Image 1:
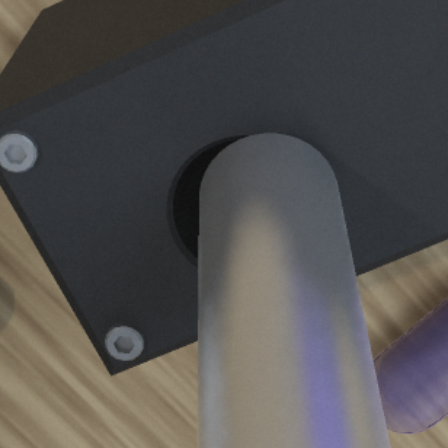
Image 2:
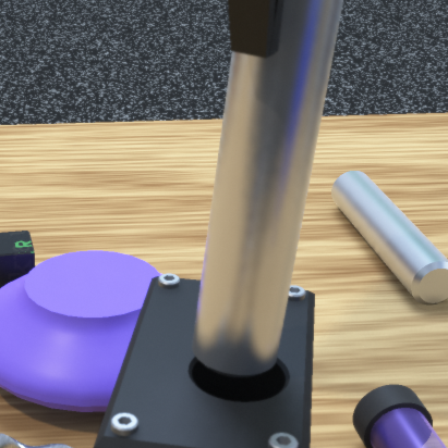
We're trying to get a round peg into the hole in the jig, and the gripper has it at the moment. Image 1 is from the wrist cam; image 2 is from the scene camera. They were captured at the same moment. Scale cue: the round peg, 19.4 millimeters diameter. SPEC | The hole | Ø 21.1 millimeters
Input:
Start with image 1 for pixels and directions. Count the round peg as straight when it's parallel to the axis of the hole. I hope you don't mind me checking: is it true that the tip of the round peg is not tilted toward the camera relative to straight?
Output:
No
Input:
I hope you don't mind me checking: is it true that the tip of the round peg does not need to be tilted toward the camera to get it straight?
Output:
Yes
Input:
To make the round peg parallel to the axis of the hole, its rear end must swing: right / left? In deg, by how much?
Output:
3 degrees left
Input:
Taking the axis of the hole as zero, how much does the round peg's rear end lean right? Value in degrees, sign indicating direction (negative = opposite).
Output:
+3
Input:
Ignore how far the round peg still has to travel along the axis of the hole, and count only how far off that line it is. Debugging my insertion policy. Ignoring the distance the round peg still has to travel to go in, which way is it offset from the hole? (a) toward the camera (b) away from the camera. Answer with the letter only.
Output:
a
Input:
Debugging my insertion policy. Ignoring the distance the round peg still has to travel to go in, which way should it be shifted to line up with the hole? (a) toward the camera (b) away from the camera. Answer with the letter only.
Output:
b
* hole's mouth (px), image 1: (246, 212)
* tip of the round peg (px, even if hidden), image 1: (268, 192)
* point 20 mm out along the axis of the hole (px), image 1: (242, 270)
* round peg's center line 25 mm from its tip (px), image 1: (276, 276)
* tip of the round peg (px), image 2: (233, 358)
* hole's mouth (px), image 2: (238, 372)
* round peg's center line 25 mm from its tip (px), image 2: (248, 262)
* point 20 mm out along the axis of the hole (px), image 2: (244, 295)
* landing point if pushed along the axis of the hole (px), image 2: (232, 361)
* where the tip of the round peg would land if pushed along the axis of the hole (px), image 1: (268, 190)
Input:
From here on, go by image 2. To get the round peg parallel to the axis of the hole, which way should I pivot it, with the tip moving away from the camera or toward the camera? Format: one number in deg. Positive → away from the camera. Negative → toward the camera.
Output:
+1
